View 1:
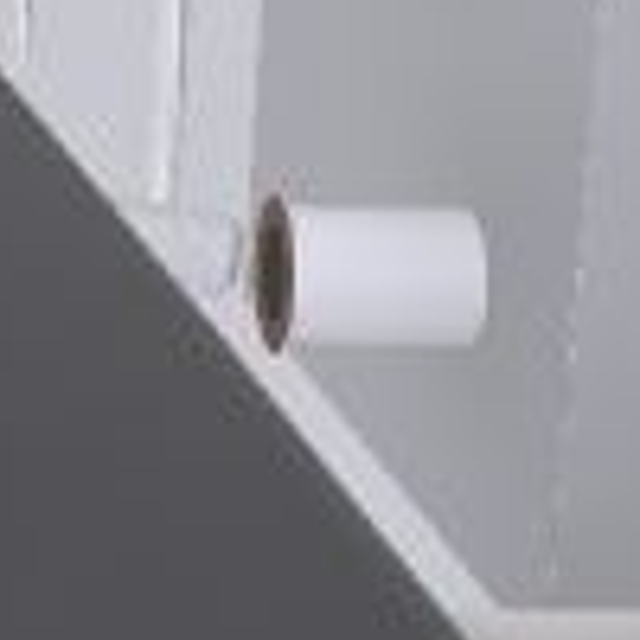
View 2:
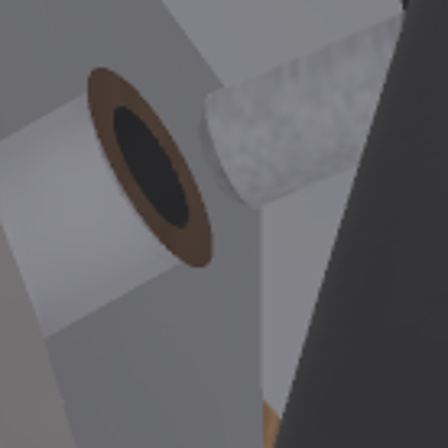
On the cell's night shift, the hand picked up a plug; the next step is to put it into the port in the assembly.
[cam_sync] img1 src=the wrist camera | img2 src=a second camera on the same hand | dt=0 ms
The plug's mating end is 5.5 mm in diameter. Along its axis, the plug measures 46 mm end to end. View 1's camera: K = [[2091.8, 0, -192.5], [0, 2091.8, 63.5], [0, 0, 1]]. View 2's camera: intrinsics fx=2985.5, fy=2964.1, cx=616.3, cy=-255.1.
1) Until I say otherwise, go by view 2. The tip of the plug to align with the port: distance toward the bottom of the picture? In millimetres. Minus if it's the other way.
-1.1
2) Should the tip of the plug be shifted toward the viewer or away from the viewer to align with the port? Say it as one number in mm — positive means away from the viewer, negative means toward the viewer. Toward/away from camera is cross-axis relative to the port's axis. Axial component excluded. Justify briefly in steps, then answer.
View 2: tip at (216, 158), port at (150, 167)
View 1: tip at (232, 254), port at (273, 274)
Let g be the gap along the axis, d the offset away from view 2's camera, and s the offset downward in view 2
s ≈ 1.1 mm
In view 2 it looks 2.7 mm out along the axis: 0.96 g + 0.29 d = 2.7
In view 1 it looks -1.2 mm across the axis (down is positive): -0.64 d - 0.77 s = -1.2
Solving: g = 2.6 mm, d = 0.6 mm
Answer: -0.6
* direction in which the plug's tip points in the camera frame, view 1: [0.99, 0.12, 0.07]
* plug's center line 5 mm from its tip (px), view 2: (319, 114)
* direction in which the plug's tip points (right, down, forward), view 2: [-0.92, 0.39, 0.08]
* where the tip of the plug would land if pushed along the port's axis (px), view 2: (165, 186)
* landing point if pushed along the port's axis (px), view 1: (274, 255)
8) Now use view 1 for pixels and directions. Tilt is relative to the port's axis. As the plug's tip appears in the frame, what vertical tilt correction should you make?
Tip tilted up
